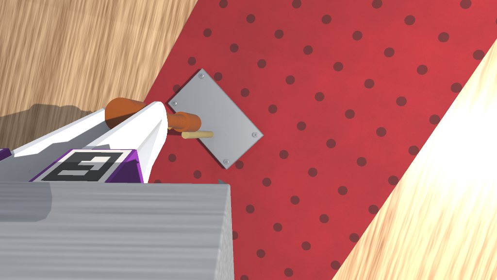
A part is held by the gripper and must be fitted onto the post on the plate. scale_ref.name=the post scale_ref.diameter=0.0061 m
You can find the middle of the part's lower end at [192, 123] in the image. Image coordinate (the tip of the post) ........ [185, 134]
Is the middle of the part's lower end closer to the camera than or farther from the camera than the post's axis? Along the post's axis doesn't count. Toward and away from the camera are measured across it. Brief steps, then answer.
Leading end at [192, 123], post at [185, 134]
Gap along the axis ≈ 0.4 mm
Pushed straight on, it lands at [193, 123]
Its miss has a component of 7.2 px closer to the camera
Scale that way ≈ 1.27 px/mm
Offset = 7.2 / 1.27 = 5.7 mm
Answer: closer
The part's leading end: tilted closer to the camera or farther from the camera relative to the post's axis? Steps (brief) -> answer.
If it were straight, the part would be seen about 22° from end-on
It's seen about 19° from end-on
Its rear end leans 22 - 19 = 3° closer to the camera, so its leading end points farther from the camera
Answer: farther
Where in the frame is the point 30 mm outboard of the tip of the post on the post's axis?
[166, 134]
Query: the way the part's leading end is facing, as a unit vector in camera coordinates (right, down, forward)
[0.13, -0.03, 0.99]
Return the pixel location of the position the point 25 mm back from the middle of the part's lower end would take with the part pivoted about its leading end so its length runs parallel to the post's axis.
[178, 121]
